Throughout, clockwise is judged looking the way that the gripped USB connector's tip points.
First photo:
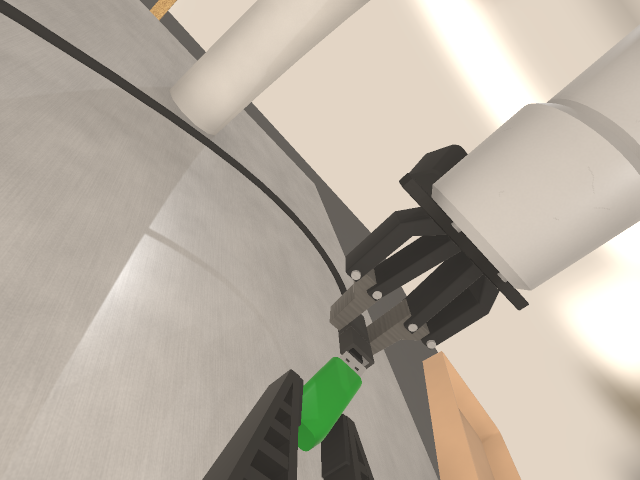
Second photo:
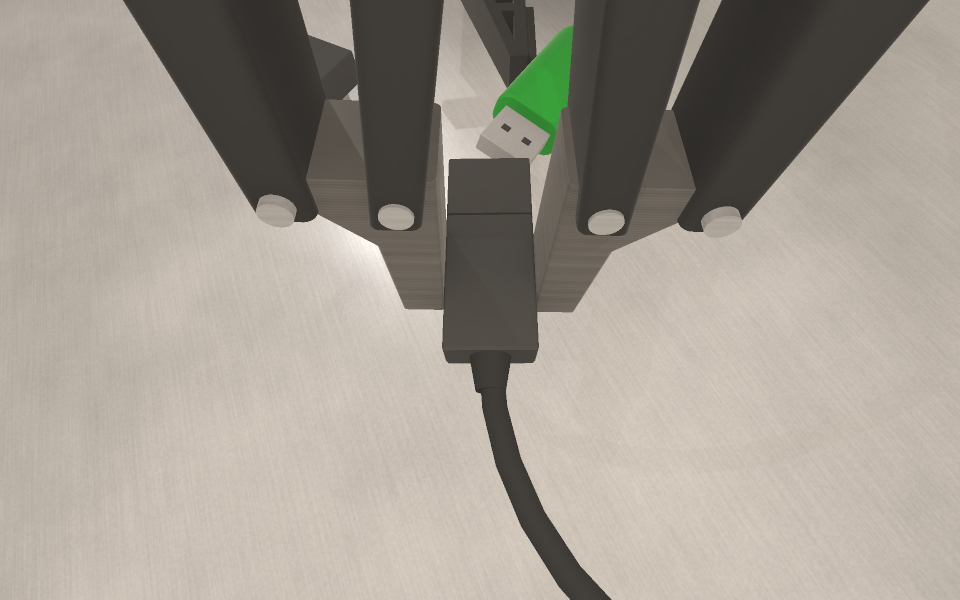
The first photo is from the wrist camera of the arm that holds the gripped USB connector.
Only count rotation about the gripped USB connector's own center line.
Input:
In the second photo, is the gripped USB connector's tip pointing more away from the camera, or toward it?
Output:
toward
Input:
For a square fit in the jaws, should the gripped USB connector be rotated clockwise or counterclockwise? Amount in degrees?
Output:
clockwise, 20°
